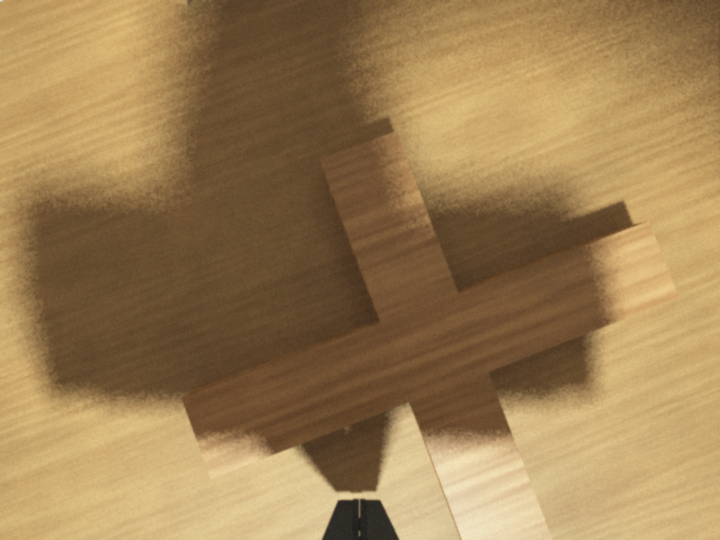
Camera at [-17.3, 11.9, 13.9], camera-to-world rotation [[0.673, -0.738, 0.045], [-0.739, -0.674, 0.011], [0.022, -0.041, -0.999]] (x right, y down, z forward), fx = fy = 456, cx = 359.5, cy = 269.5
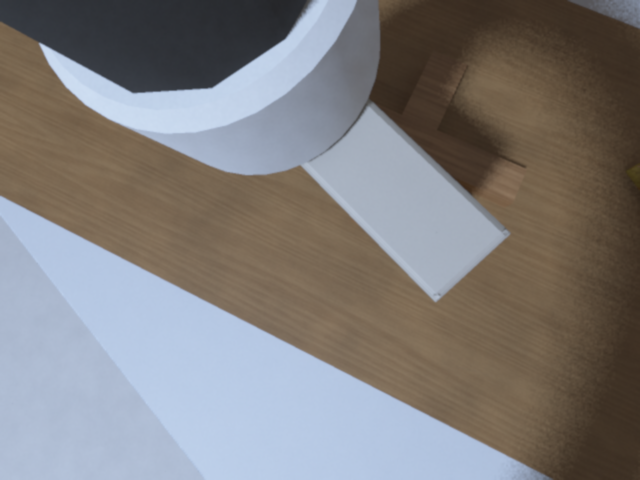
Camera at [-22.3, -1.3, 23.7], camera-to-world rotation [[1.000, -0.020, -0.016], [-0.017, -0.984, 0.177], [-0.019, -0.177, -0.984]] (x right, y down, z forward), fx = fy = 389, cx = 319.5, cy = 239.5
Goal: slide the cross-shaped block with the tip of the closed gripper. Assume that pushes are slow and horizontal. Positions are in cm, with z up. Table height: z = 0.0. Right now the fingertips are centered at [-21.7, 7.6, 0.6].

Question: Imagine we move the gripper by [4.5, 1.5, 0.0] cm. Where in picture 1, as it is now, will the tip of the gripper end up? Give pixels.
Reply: [425, 352]

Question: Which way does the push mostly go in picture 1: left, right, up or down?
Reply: up

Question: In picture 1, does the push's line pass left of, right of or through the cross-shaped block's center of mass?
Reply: Through it

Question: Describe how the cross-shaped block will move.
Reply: It slides along with almost no turn.
